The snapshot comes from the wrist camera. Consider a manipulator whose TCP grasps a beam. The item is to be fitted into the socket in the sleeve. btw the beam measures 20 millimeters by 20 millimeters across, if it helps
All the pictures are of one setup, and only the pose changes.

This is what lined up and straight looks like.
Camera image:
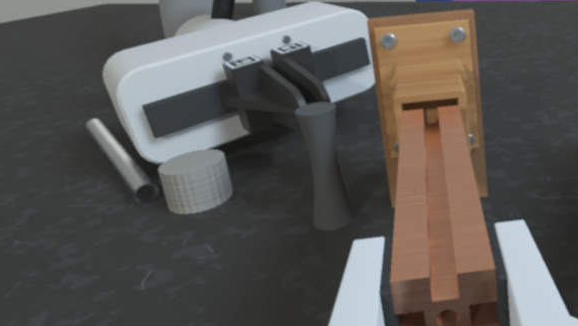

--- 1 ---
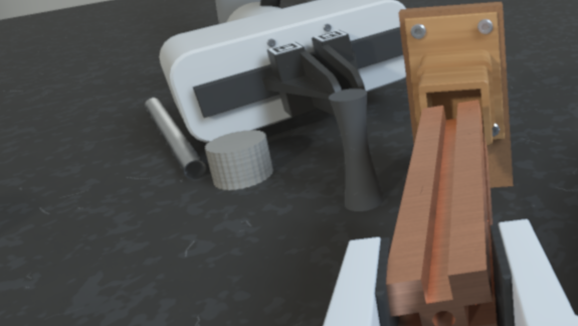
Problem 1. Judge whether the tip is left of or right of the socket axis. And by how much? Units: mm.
0 mm

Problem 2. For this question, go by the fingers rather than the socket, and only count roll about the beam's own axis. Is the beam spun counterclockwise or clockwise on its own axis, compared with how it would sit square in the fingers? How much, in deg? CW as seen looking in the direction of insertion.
counterclockwise, 5 degrees

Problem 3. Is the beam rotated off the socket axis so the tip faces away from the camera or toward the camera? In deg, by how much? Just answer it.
0 degrees

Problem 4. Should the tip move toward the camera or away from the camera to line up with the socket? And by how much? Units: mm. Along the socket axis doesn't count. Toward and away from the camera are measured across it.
0 mm
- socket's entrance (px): (455, 116)

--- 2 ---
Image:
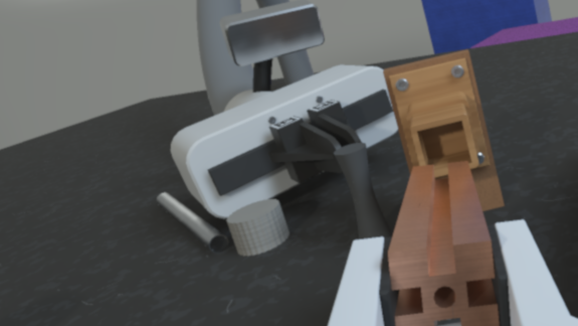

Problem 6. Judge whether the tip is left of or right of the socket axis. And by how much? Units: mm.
left, 2 mm

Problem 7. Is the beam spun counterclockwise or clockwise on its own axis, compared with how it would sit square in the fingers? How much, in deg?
0 degrees

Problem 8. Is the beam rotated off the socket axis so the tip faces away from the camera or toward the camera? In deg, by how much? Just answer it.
away, 10 degrees

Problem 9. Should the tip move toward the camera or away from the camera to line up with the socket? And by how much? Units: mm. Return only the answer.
0 mm
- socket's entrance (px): (444, 147)

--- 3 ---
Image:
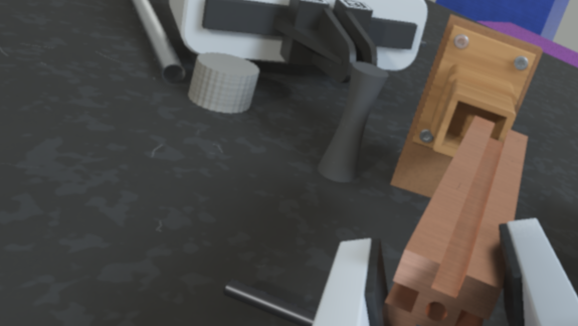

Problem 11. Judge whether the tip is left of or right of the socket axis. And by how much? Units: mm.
right, 6 mm

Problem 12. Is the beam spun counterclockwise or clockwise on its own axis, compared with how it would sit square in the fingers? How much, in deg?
clockwise, 25 degrees

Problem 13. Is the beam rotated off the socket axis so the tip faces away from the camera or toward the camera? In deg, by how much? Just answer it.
away, 4 degrees

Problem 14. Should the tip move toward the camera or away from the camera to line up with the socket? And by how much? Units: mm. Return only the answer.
away, 1 mm
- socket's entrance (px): (473, 132)

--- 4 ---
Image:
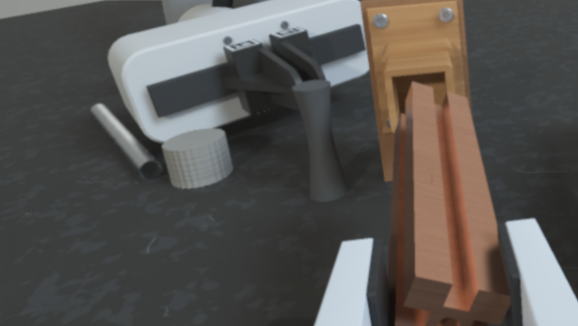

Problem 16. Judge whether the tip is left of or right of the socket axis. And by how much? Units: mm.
right, 3 mm

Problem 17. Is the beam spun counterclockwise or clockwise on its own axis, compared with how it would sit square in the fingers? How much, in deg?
clockwise, 24 degrees

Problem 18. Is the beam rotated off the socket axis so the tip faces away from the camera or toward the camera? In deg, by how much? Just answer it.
toward, 6 degrees

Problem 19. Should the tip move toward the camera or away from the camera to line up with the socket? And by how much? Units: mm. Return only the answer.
away, 2 mm
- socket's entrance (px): (421, 99)
